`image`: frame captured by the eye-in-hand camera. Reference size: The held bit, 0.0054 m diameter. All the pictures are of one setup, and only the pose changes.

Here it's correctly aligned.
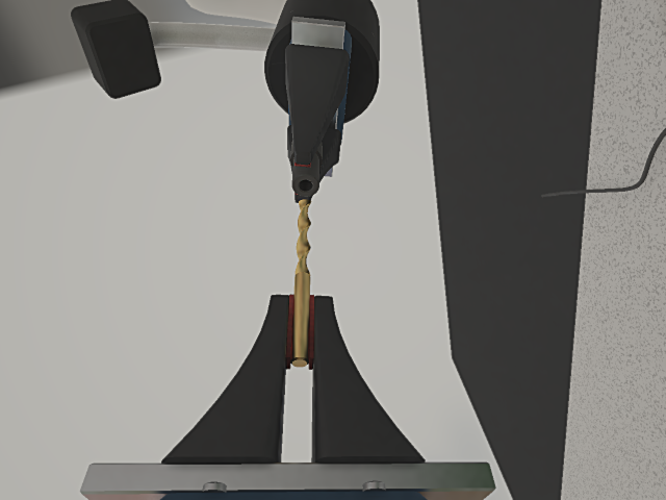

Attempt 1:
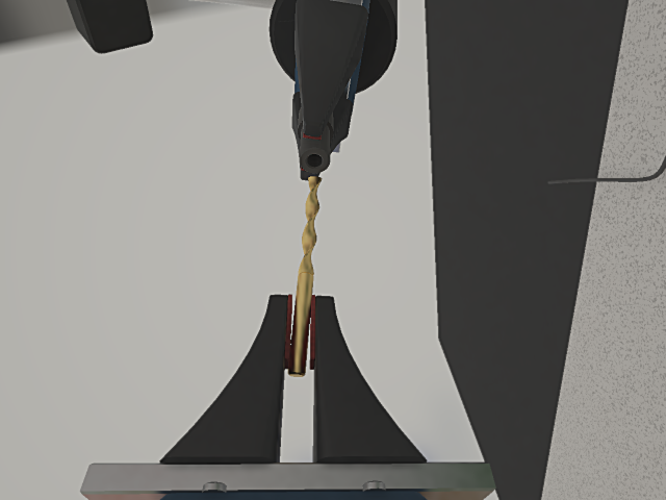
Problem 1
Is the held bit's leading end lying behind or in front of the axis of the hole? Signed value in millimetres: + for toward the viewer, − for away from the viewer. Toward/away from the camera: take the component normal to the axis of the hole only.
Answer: -5
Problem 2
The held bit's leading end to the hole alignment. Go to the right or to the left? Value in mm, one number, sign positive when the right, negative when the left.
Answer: 0

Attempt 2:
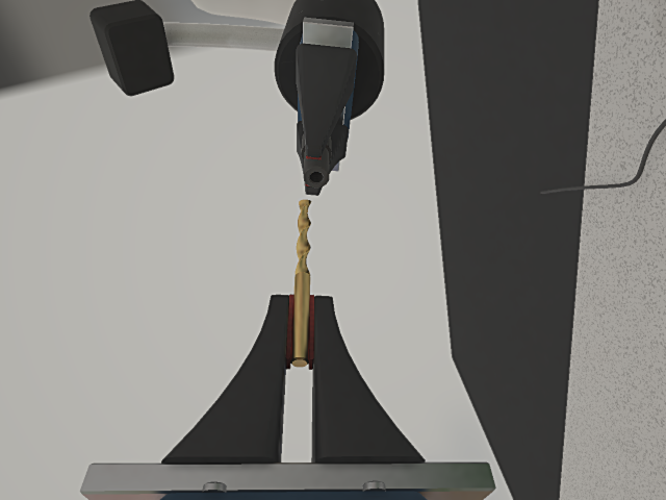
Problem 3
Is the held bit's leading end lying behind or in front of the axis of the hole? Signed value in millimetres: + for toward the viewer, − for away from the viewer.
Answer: 3
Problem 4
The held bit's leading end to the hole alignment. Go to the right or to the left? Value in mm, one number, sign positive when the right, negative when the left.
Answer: 5

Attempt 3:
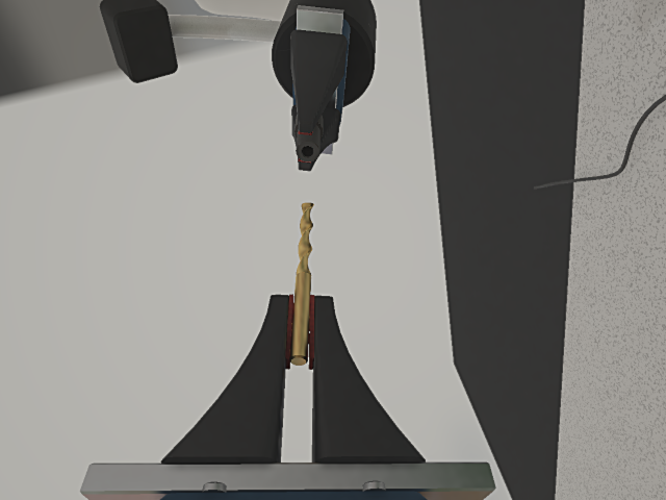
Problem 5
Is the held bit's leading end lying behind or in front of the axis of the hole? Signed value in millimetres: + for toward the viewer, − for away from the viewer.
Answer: 1
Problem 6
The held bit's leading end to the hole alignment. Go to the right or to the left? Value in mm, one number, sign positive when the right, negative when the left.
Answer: -1

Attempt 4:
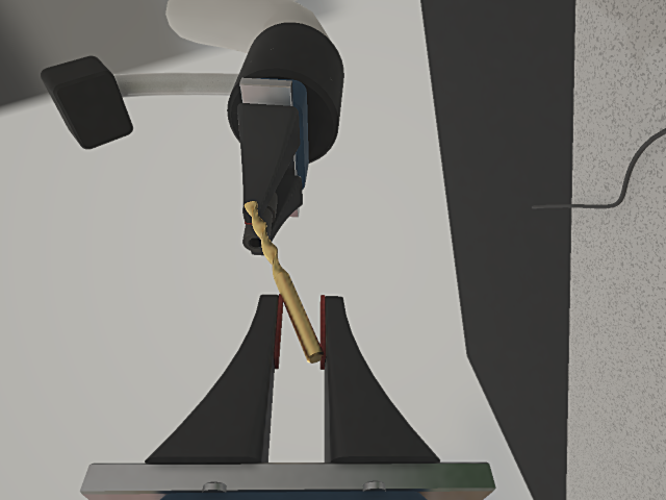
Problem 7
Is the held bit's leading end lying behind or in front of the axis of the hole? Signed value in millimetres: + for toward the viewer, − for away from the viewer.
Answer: 24
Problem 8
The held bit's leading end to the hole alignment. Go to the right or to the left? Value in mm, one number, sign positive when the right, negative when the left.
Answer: 5

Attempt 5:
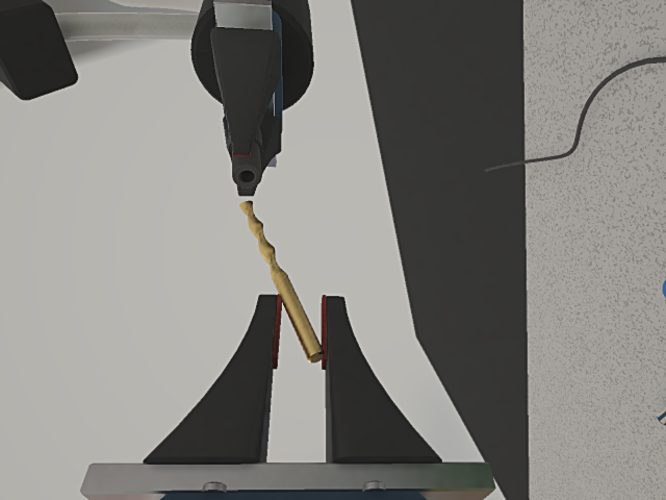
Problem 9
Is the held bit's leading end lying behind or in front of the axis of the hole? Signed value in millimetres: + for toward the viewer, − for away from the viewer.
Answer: -6
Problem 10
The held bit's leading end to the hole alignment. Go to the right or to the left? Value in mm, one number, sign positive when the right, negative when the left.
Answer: 1

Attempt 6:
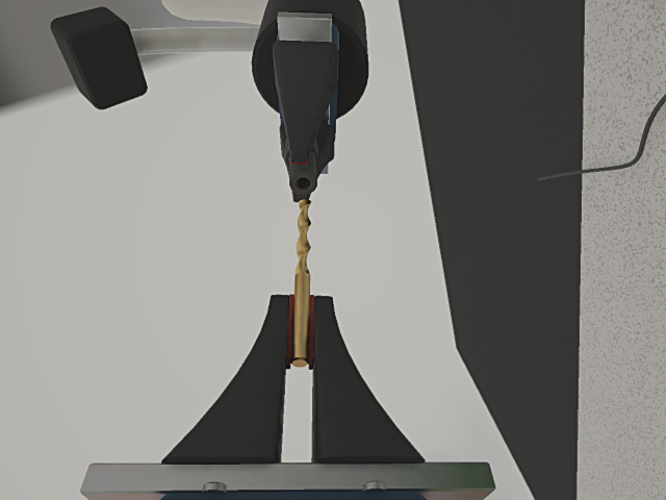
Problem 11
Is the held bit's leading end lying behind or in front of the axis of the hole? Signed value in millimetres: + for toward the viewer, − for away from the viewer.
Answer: -3
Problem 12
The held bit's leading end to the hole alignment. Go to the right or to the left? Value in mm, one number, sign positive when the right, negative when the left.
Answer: 0

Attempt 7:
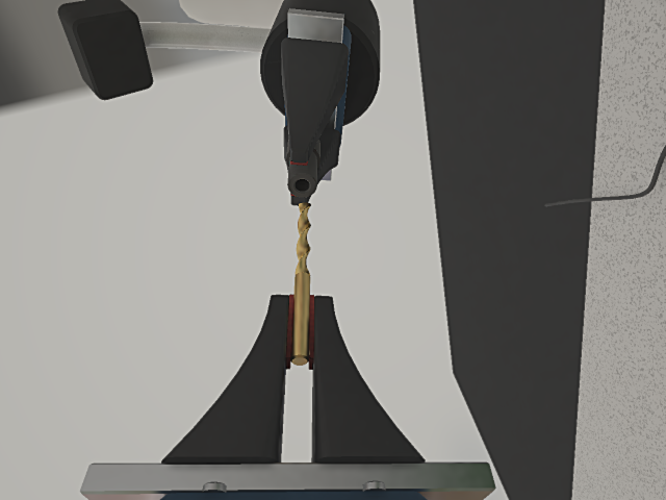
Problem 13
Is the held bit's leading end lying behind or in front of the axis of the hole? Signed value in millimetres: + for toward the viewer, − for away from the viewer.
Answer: -9
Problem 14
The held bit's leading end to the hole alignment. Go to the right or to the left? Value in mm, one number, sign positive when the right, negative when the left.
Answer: -1
